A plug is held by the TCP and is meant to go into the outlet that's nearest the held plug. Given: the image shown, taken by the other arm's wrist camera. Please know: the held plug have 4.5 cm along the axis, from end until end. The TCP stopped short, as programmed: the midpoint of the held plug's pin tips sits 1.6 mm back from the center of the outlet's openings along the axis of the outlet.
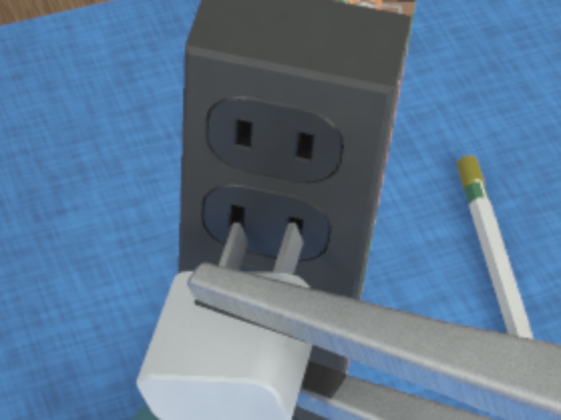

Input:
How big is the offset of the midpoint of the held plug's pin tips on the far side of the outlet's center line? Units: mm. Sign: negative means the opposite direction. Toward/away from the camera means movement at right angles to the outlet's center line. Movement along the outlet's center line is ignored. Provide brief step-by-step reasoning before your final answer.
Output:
Tip at (268, 231), outlet at (265, 223)
Gap along the axis ≈ 1.6 mm
Pushed straight in, it lands at (270, 225)
Its miss has a component of 0.4 px away from the camera
Scale that way ≈ 2.86 px/mm
Offset = 0.4 / 2.86 = 0.1 mm
=> 0.1
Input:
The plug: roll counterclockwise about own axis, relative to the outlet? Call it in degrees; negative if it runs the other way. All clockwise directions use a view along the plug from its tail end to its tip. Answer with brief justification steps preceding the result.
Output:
Across its tip, its midline runs from (238, 231) to (299, 231)
Matched to the outlet, that would run from (236, 223) to (300, 239)
So it's rolled about 21° counterclockwise
=> 21
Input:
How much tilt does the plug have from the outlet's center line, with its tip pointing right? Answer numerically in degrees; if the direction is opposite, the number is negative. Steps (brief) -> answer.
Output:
Tip at (268, 231)
30 mm back along its center line: (232, 343)
If it were straight, that would be at (237, 343)
The difference has a component of 4.8 px left
At about 4.92 px/mm, that's 4.8 / 4.92 = 1.0 mm
Its tail end leans asin(1.0 / 30) = 2° that way, so its tip points right
=> 2
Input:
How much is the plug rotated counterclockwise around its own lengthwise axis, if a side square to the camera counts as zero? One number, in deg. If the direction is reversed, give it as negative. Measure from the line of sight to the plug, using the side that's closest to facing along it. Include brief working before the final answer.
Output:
Across its tip, its midline runs from (238, 231) to (299, 231)
Square to the camera, that would run from (237, 221) to (300, 241)
So it's rolled about 28° counterclockwise
=> 28
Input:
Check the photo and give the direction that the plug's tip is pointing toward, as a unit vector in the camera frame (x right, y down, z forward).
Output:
[0.25, -0.76, 0.60]
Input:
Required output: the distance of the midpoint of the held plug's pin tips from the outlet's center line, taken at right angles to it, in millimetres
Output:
1.1 mm
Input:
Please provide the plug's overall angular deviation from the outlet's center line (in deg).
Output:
2°
